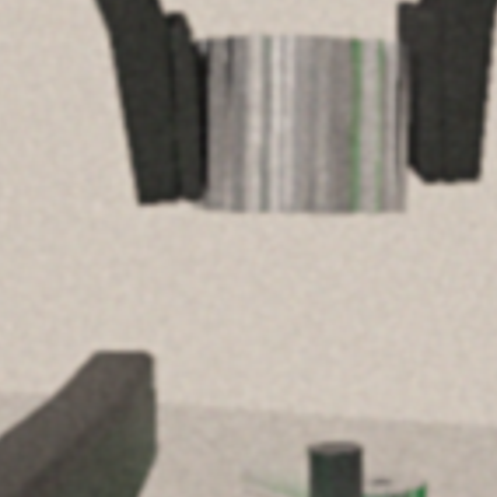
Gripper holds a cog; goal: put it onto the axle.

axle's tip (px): (335, 446)
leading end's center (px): (300, 210)
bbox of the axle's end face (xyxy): [307, 440, 362, 452]
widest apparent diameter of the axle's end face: 56 px
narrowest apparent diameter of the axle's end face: 12 px
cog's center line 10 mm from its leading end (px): (301, 126)
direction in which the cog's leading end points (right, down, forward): [-0.02, 1.00, 0.01]
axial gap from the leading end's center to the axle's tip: 28 mm
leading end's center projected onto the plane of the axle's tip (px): (306, 447)
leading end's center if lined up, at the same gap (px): (328, 210)

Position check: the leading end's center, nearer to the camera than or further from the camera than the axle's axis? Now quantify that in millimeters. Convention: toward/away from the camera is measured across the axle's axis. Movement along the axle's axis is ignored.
0 mm

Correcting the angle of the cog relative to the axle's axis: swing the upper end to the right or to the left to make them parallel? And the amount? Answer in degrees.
2° left

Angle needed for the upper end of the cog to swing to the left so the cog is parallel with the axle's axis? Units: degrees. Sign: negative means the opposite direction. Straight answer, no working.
2
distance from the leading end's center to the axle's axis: 3 mm
